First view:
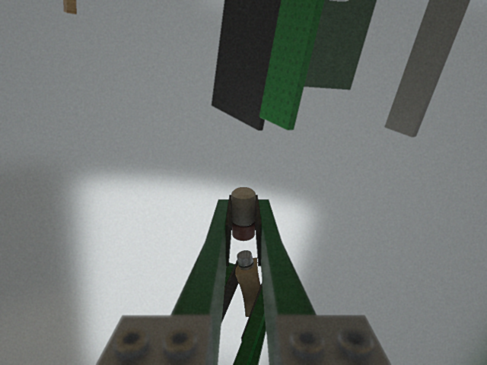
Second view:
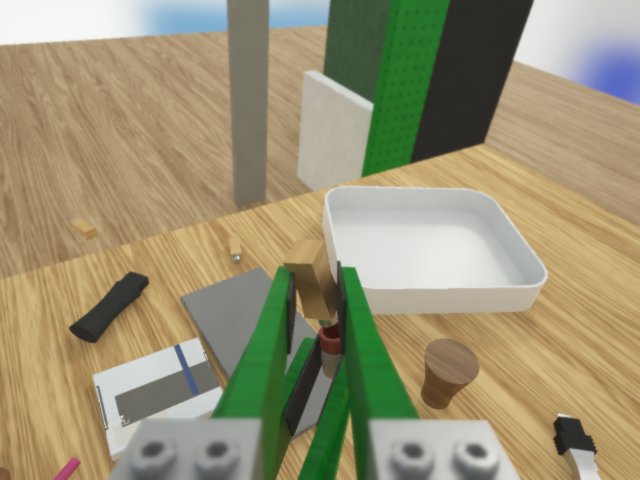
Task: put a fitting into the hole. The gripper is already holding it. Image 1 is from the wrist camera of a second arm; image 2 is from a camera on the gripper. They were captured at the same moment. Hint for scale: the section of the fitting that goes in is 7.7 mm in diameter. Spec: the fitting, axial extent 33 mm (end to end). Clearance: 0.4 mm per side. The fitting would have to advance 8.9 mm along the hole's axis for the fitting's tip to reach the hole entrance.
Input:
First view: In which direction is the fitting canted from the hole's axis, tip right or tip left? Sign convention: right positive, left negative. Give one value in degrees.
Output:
-11

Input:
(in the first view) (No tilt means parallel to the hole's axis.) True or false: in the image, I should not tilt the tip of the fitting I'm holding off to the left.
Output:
True

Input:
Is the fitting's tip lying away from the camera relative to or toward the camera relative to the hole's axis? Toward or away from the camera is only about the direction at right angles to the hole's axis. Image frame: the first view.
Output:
toward

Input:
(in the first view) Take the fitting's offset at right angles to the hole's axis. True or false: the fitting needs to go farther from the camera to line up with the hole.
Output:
True
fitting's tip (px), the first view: (244,254)
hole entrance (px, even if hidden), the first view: (243,235)
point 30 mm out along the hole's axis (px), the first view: (243,283)
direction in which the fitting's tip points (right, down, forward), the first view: [-0.18, -0.92, -0.34]
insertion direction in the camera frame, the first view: [0.00, -0.91, -0.42]
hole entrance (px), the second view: (333,330)
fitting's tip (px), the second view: (328,319)
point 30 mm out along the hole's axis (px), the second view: (329,270)
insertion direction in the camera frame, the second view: [0.06, 0.81, 0.58]
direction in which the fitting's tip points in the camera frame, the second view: [0.26, 0.79, 0.56]
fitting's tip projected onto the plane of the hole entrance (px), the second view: (329,336)
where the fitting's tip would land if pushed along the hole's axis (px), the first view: (244,239)

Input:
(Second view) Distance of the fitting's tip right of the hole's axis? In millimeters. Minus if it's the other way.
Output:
-1.5

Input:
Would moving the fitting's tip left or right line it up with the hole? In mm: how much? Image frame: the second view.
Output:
right, 1.5 mm
